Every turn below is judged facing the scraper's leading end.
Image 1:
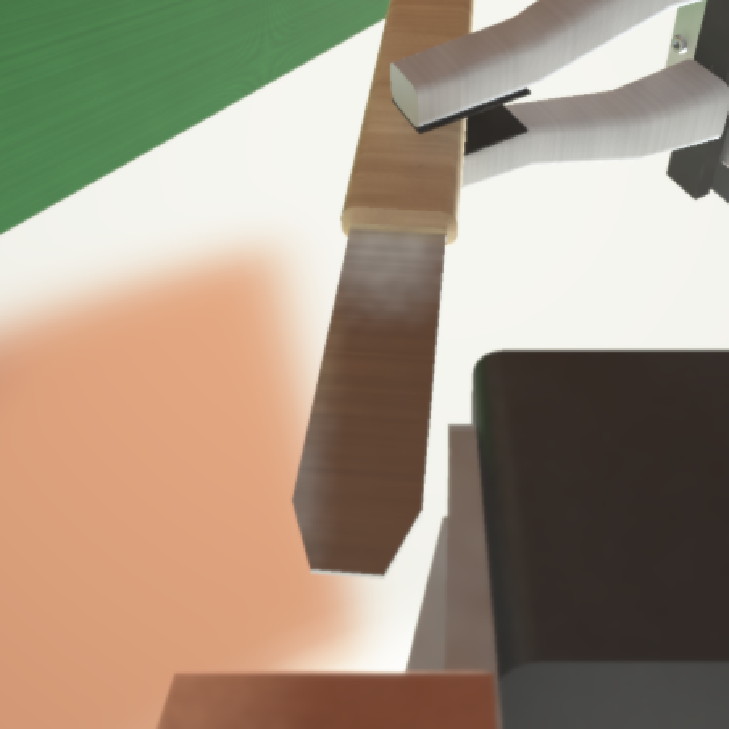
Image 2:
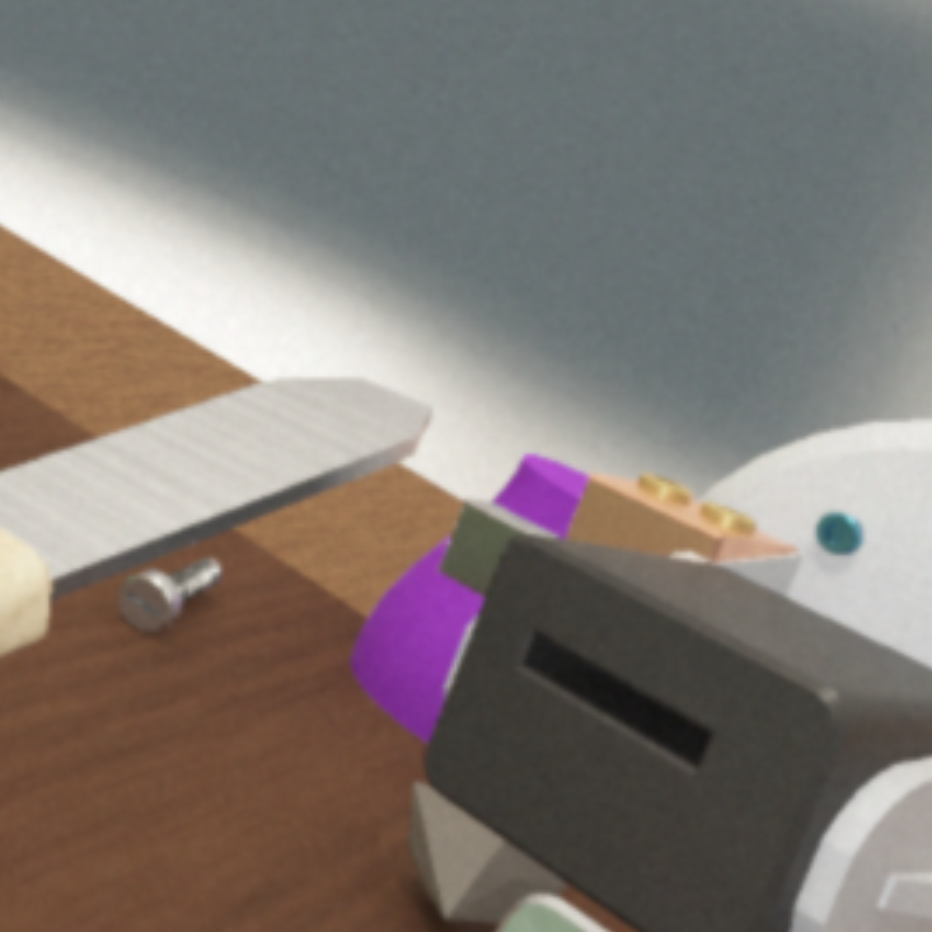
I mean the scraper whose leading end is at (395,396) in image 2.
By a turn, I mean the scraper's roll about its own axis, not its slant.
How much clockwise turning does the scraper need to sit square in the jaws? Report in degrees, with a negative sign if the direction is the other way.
-1
